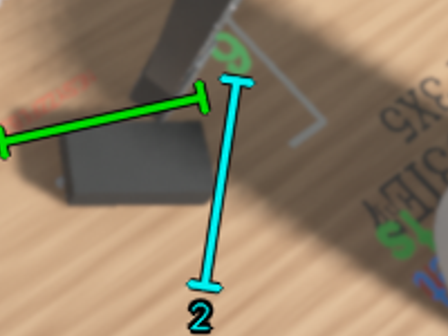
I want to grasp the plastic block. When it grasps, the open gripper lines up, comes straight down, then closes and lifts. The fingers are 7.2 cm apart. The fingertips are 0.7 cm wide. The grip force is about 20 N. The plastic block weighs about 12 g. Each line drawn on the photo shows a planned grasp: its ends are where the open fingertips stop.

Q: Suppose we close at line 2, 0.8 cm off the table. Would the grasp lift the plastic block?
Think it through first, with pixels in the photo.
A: Open fingertips: (204, 286) and (236, 80)
Way in: clear.
The fingers overlap it by 0.4 cm from their tips.
They only catch its edge, so the first finger pushes it aside.
Answer: No.
